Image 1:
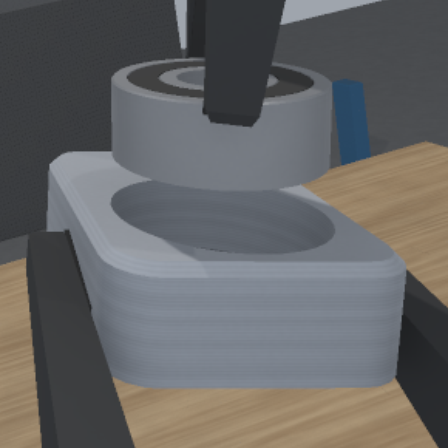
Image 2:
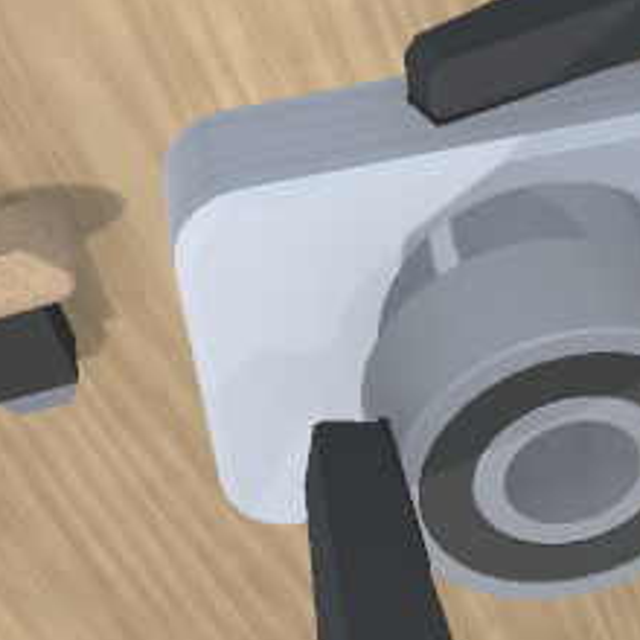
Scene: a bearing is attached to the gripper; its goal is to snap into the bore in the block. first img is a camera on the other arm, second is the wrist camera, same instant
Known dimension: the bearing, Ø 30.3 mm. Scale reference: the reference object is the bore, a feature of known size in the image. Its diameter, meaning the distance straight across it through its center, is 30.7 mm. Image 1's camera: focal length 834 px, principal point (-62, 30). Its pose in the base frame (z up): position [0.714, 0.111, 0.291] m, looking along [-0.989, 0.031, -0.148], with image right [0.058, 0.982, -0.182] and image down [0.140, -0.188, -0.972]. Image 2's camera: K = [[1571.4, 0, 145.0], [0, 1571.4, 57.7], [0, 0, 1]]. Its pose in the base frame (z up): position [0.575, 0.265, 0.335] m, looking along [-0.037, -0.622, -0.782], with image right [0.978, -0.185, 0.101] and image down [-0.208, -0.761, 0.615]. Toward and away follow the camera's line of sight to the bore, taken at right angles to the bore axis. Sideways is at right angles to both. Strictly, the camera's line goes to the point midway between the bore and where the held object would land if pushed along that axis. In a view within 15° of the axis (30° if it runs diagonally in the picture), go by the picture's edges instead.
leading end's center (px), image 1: (216, 155)
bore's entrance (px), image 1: (218, 211)
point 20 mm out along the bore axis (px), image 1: (227, 75)
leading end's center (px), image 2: (530, 377)
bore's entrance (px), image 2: (542, 323)
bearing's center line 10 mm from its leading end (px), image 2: (566, 458)
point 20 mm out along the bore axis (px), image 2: (612, 471)
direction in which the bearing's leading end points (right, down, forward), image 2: [-0.09, -0.50, 0.86]
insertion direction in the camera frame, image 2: [-0.06, -0.45, 0.89]
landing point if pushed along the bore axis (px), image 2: (507, 326)
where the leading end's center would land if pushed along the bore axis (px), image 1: (213, 203)
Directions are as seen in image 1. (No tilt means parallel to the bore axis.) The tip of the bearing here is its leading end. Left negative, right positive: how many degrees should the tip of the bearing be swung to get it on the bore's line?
-3°
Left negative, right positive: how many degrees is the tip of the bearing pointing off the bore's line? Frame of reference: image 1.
3°
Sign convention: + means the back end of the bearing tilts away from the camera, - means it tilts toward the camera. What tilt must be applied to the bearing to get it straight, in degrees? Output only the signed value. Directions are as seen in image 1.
+2
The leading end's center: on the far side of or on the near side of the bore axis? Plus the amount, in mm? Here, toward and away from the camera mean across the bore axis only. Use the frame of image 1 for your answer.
far side, 3.1 mm
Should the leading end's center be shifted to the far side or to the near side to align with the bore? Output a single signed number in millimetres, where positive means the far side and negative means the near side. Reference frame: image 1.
-3.1
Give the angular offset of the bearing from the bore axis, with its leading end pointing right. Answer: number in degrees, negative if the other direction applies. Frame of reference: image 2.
0
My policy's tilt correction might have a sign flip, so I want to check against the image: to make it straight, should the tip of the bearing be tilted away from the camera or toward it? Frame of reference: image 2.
The tip should be tilted away from the camera.
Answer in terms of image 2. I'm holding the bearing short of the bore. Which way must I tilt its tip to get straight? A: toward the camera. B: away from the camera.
B
